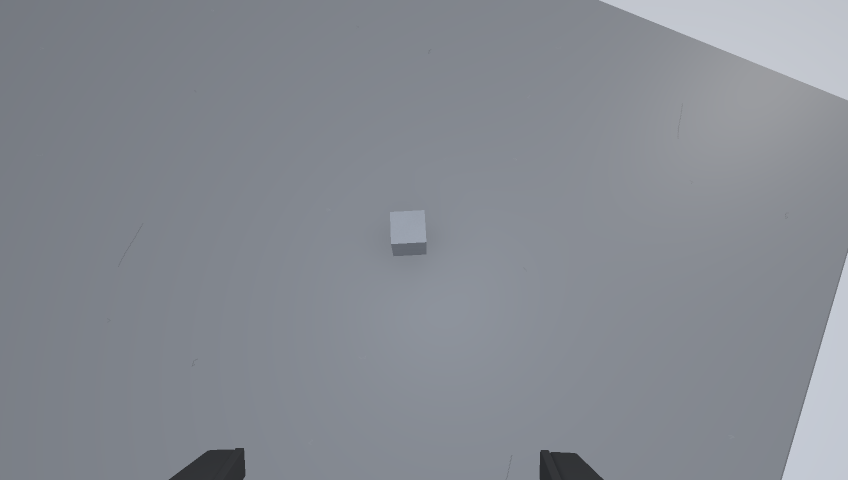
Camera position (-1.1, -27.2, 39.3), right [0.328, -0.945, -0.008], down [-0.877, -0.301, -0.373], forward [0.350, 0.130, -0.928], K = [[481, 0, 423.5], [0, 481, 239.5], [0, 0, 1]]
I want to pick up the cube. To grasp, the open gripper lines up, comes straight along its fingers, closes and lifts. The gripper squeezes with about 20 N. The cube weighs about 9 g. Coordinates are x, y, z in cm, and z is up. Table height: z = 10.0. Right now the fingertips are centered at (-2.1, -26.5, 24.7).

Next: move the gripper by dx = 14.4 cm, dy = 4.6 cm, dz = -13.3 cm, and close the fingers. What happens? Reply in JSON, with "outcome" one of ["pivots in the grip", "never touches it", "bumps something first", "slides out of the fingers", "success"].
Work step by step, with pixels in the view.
Open fingertips: (355, 194) and (480, 194)
Their height above the table: 1.4 cm
Way in: clear.
Between the pads: nothing. They close 0.5 cm to the side of it.
Answer: {"outcome": "never touches it"}

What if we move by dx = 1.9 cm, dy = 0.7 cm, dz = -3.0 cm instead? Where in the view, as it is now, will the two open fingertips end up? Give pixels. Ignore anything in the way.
(282, 393) and (514, 394)

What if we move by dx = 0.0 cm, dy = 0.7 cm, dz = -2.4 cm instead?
(253, 449) and (503, 451)
